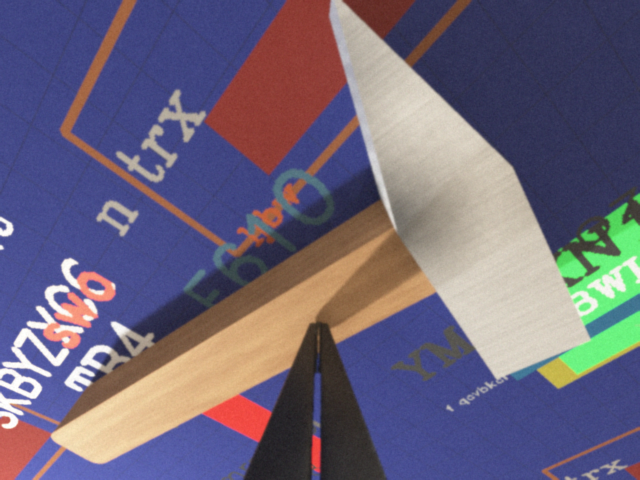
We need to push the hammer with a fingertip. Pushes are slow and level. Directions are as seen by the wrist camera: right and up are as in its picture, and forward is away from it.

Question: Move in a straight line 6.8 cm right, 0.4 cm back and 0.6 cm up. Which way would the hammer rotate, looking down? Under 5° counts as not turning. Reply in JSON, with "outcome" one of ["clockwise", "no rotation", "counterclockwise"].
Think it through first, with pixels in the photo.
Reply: The push goes from (318, 328) to (520, 315).
In the photo, it goes mostly right.
The center of mass is at (434, 245). Projected to the push's height, it's at (443, 260).
The push's line passes below the center of mass.
Pushing right, below the center of mass, turns it counterclockwise.
Answer: {"outcome": "counterclockwise"}

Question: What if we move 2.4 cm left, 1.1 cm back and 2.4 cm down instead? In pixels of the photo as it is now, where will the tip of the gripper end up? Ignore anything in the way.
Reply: (243, 415)

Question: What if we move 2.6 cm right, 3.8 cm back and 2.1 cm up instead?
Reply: (430, 281)

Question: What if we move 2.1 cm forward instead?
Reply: (318, 314)

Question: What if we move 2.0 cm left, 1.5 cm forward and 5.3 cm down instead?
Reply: (267, 452)
